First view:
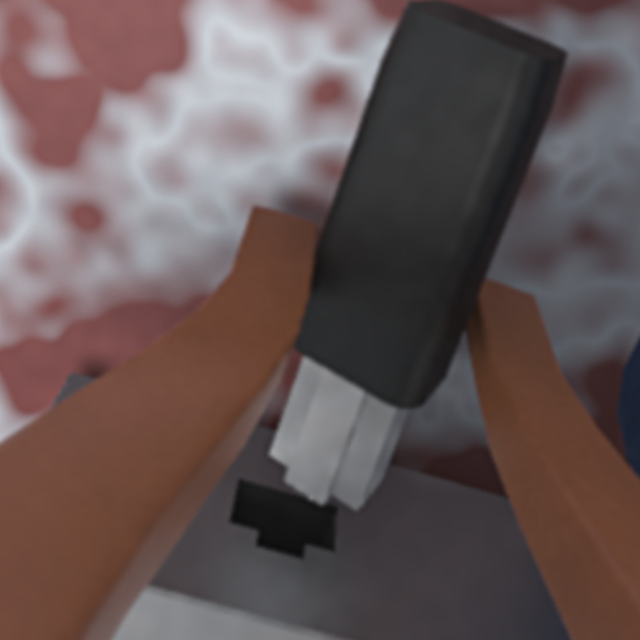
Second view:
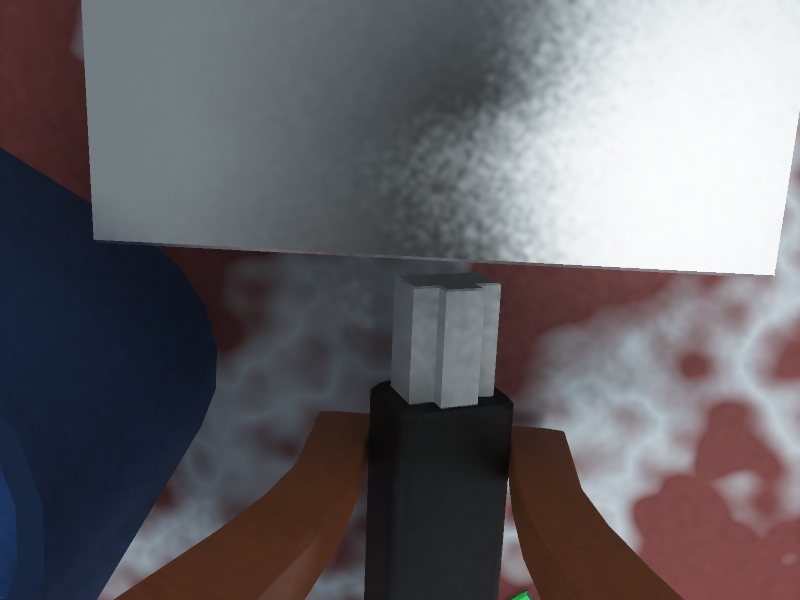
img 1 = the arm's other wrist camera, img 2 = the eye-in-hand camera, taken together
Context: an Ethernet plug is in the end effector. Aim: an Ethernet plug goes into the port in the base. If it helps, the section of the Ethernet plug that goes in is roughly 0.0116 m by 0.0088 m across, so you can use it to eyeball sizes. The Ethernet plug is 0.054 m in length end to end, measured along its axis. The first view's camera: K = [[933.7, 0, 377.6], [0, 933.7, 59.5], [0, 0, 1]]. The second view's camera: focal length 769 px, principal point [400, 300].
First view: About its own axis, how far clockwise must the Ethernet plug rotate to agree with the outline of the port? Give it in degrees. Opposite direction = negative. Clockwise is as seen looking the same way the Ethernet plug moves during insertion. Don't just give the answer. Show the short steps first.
Across its tip, its midline runs from [283, 442] to [369, 496]
Matched to the port, that would run from [276, 455] to [373, 483]
So it's rolled about 25° clockwise
Answer: -25
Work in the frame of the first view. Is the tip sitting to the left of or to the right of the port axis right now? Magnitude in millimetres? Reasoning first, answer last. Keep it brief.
Tip at [325, 469], port at [285, 514]
Gap along the axis ≈ 5.2 mm
Pushed straight in, it lands at [311, 506]
Its miss has a component of 22.0 px right
Scale that way ≈ 8.83 px/mm
Offset = 22.0 / 8.83 = 2.5 mm
Answer: Right, 2.5 mm
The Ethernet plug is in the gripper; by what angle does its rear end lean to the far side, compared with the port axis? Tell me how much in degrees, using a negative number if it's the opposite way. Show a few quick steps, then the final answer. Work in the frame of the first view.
Tip at [325, 469]
50 mm back along its center line: [474, 65]
If it were straight, that would be at [475, 67]
The difference has a component of 1.2 px to the far side
At about 2.11 px/mm, that's 1.2 / 2.11 = 0.6 mm
Its rear end leans asin(0.6 / 50) = 1° that way, so its tip points to the near side
Answer: 1
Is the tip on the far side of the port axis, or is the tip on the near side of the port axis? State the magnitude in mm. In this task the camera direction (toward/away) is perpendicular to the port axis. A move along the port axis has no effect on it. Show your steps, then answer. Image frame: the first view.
The first view: tip at [325, 469], port at [285, 514]
The second view: tip at [447, 279], port at [473, 241]
Let g be the gap along the axis, d the offset away from the first view's camera, and s the offset to the right in the first view
s ≈ 2.5 mm
In the first view it looks 5.8 mm out along the axis: 0.77 g + 0.64 d - 0.01 s = 5.8
In the second view it looks 4.8 mm out along the axis: 0.99 g - 0.15 d + 0.03 s = 4.8
Solving: g = 5.2 mm, d = 2.8 mm
Answer: Far side, 2.8 mm
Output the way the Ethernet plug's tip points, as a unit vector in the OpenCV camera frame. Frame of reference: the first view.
[-0.32, 0.92, 0.23]
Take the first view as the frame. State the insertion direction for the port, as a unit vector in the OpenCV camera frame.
[-0.32, 0.92, 0.24]
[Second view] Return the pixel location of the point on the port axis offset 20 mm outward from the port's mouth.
[464, 399]
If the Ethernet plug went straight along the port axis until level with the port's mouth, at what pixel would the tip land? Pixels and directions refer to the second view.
[449, 237]
